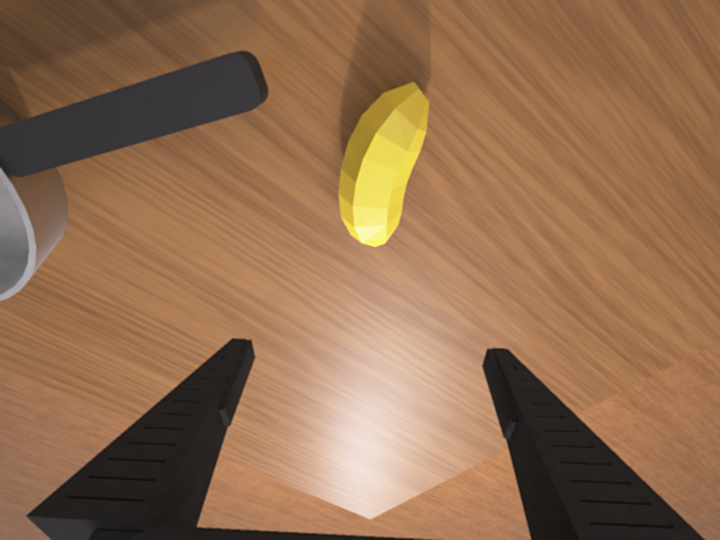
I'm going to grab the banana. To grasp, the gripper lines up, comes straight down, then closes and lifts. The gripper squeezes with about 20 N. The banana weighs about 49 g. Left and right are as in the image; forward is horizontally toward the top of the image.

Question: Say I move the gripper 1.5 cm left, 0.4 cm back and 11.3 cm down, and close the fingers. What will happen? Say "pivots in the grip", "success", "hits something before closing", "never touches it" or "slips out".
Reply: success
